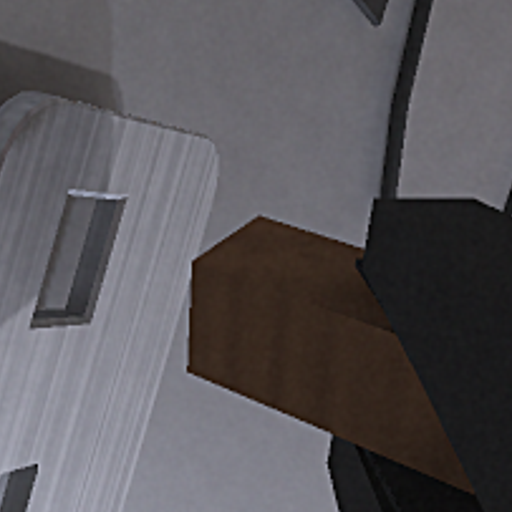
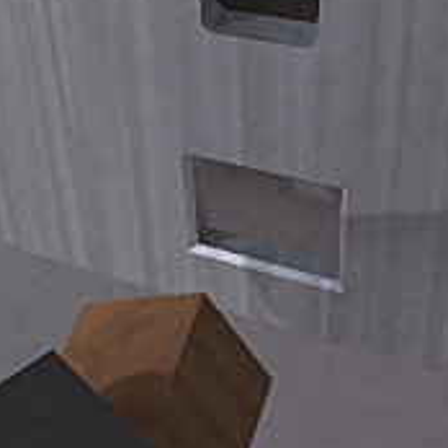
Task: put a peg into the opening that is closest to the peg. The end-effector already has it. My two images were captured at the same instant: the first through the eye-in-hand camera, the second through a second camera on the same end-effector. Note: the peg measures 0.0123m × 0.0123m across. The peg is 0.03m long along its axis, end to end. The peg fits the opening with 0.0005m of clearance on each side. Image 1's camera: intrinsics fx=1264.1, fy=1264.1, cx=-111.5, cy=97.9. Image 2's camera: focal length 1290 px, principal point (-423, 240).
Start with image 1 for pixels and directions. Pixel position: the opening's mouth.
(80, 259)
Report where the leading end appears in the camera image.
(223, 292)
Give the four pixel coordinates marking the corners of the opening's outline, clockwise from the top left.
(70, 195), (123, 201), (89, 318), (33, 322)
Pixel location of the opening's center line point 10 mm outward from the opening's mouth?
(167, 291)
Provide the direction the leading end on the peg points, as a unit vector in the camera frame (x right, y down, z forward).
[-0.71, -0.22, 0.67]
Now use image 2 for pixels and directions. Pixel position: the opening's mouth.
(262, 222)
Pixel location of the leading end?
(175, 340)
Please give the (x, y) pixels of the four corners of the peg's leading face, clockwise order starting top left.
(83, 303), (204, 291), (272, 379), (150, 383)
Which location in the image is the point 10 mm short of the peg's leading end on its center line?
(142, 427)
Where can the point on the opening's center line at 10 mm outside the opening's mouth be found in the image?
(217, 298)
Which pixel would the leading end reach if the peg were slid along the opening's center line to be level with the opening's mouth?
(242, 228)
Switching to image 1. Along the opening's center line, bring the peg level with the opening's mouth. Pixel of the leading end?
(92, 245)
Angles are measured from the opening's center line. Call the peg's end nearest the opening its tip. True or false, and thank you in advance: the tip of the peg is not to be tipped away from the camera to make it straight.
True
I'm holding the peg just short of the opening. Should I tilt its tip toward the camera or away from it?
Toward the camera.
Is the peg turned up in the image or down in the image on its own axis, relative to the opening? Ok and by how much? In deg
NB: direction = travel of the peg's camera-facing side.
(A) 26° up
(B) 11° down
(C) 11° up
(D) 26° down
D
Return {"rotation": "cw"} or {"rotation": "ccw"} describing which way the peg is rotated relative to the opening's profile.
{"rotation": "ccw"}
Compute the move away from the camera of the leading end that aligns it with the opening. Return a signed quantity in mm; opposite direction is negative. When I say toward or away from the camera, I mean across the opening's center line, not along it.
-1.6
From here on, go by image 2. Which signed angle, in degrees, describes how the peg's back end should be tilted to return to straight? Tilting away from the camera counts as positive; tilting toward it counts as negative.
+2°
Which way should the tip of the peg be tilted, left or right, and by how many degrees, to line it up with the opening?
Right, 7 degrees
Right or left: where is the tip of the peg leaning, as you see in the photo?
left
